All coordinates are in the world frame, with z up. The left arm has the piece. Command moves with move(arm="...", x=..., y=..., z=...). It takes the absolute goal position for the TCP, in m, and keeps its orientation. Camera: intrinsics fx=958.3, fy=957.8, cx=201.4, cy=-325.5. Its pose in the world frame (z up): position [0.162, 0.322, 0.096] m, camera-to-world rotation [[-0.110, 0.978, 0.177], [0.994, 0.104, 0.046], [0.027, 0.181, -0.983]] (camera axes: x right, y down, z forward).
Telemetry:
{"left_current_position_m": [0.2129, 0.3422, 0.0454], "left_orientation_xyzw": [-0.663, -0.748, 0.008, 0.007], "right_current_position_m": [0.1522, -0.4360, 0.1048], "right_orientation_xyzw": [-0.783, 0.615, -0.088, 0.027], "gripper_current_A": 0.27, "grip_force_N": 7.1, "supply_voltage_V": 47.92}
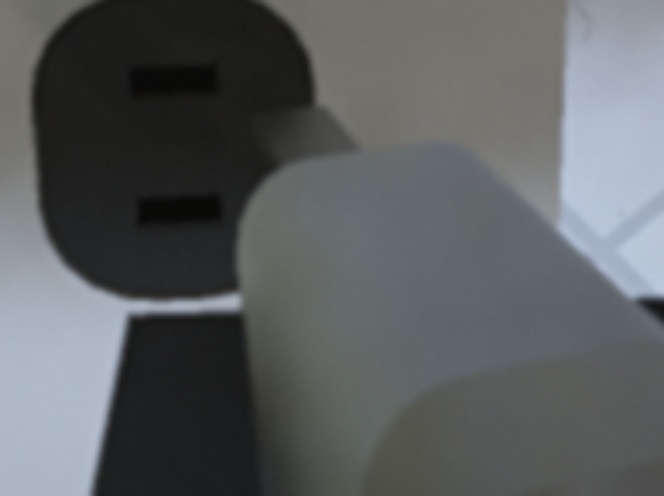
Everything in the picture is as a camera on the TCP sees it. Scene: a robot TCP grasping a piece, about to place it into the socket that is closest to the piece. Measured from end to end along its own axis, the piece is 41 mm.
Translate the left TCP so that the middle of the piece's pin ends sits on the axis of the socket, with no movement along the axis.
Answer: move(arm="left", x=0.2140, y=0.3330, z=0.0454)
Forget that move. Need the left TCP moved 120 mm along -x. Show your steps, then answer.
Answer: Now at [0.2129, 0.3422, 0.0454]
Move by [-0.1200, 0.0000, 0.0000]
x: 0.2129 - 0.1200 = 0.0929
y: 0.3422 + 0.0000 = 0.3422
z: 0.0454 + 0.0000 = 0.0454
Answer: move(arm="left", x=0.0929, y=0.3422, z=0.0454)
